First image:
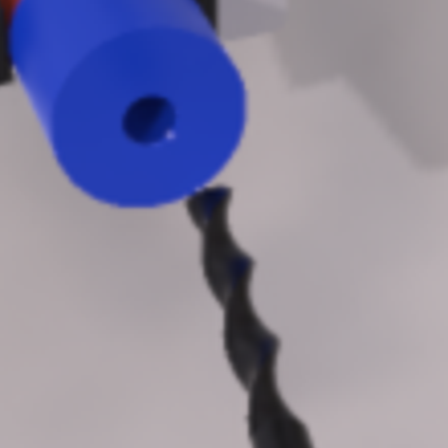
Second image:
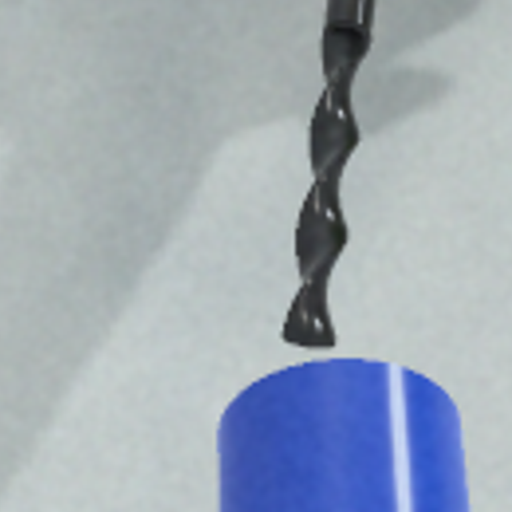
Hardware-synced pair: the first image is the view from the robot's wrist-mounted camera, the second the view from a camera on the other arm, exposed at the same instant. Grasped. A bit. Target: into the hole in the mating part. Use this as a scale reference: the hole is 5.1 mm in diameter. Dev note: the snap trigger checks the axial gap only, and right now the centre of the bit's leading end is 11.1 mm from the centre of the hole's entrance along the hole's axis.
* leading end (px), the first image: [208, 197]
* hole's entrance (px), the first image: [150, 121]
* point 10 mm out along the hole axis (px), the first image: [181, 177]
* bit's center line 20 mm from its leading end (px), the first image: [247, 327]
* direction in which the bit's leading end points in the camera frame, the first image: [-0.24, -0.68, 0.69]
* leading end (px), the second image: [309, 340]
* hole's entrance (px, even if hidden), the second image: [339, 435]
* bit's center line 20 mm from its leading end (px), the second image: [332, 158]
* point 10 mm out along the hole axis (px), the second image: [333, 335]
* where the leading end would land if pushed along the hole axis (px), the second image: [314, 451]
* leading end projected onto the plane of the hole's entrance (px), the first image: [174, 133]

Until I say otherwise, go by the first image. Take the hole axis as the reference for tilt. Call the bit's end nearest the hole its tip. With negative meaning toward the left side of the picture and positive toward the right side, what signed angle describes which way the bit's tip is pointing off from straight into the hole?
+7°

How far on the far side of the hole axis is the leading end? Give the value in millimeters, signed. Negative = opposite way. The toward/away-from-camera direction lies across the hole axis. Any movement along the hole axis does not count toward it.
+2.4

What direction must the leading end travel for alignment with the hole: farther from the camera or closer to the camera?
closer

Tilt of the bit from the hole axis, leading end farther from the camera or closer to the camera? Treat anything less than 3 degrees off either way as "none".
farther

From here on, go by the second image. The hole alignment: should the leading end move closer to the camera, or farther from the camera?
closer
